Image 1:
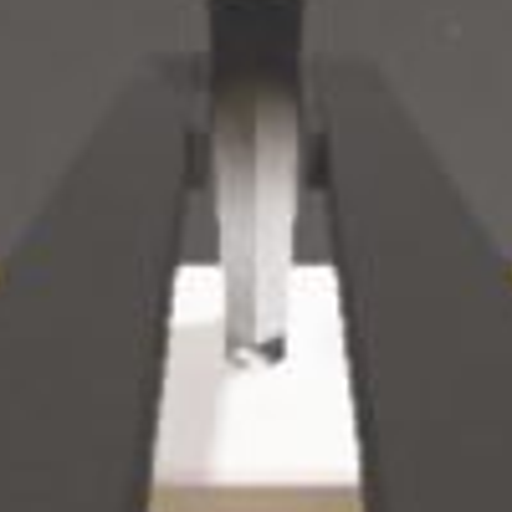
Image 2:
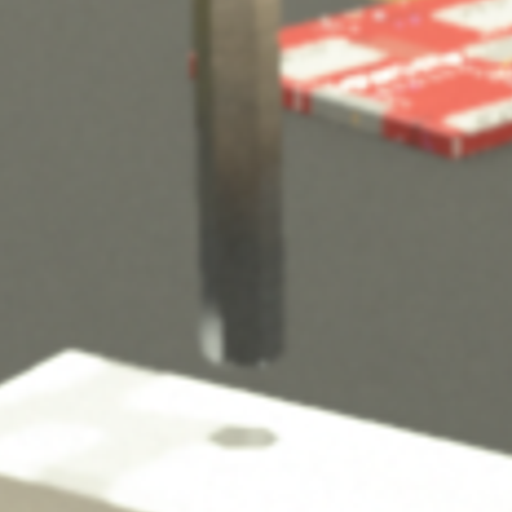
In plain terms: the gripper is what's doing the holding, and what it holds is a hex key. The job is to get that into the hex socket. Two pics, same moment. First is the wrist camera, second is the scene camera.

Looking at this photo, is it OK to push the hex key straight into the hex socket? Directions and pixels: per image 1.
Yes. It's lined up and straight, so guide it straight in.
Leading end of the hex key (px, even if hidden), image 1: (255, 314)
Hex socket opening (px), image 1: (256, 342)
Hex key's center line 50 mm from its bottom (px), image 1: (255, 125)
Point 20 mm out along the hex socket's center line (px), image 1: (256, 284)
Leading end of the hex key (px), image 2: (243, 356)
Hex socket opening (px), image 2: (245, 438)
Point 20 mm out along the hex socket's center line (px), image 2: (242, 274)
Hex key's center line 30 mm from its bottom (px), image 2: (238, 95)
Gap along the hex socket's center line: 0.010 m
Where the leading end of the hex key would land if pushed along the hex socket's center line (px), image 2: (245, 438)
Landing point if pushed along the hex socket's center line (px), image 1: (255, 342)
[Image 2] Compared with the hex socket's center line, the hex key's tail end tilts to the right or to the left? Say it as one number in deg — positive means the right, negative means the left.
0
